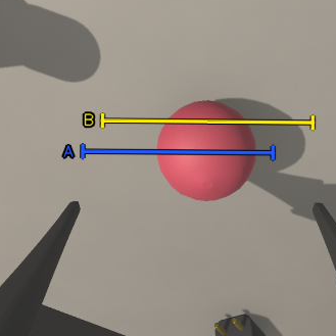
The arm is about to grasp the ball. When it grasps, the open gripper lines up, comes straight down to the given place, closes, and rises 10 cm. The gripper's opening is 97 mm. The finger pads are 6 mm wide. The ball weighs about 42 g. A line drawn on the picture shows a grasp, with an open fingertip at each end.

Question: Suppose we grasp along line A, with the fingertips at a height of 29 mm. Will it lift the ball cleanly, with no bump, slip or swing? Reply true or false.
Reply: true
